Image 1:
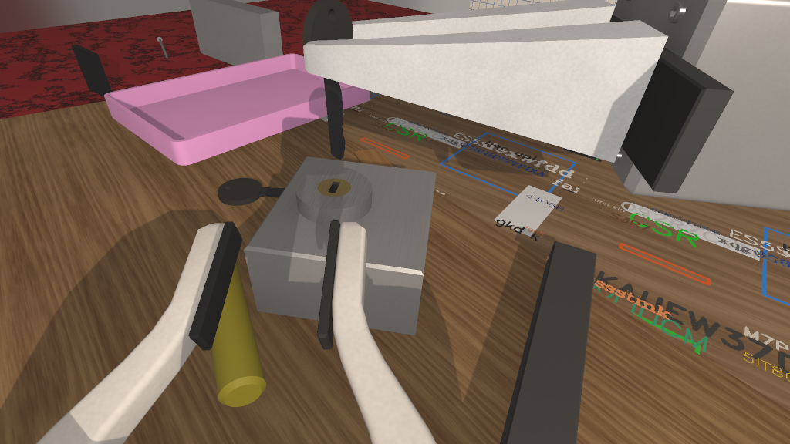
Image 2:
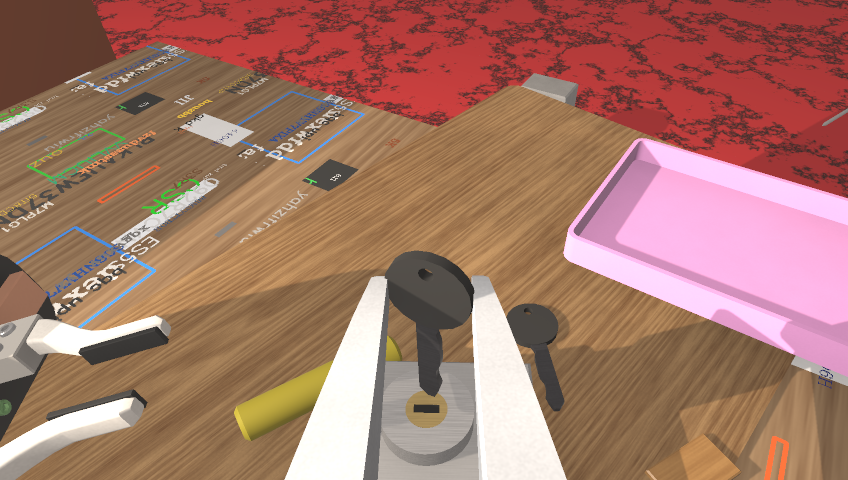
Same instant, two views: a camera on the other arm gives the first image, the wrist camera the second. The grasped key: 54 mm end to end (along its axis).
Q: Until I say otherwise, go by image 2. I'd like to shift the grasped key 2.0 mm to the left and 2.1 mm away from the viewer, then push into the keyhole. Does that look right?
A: Not yet. Swing the grasped key's top 3° toward the viewer, pivoting on its lower end. Twist it 20° anticlockwise, as seen from its top. Then make that move, and guide it straight in.
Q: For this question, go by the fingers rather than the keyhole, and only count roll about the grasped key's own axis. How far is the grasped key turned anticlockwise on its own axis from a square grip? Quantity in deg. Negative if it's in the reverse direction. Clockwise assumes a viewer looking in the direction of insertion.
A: -21
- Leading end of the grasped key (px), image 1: x=339, y=157
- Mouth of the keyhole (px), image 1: x=334, y=187
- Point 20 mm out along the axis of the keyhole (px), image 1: x=332, y=141
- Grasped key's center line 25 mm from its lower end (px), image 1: x=334, y=93
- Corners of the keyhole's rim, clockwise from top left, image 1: x=333, y=181, x=340, y=182, x=335, y=193, x=327, y=192
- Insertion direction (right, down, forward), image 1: [-0.06, 0.79, 0.61]
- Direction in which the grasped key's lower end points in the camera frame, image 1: [-0.01, 0.79, 0.61]
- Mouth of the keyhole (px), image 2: x=426, y=408
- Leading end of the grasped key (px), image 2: x=432, y=393
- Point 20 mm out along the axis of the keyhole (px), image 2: x=424, y=372
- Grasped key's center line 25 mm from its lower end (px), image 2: x=430, y=337
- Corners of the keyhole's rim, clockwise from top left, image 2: x=413, y=404, x=439, y=404, x=439, y=413, x=413, y=412
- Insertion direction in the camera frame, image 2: [0.02, 0.72, 0.69]
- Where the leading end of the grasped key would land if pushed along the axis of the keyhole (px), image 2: x=433, y=414
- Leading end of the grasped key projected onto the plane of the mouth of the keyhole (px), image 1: x=340, y=185
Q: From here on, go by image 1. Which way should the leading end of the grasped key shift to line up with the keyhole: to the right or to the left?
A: Left
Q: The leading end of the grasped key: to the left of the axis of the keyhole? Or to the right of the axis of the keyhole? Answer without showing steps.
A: Right
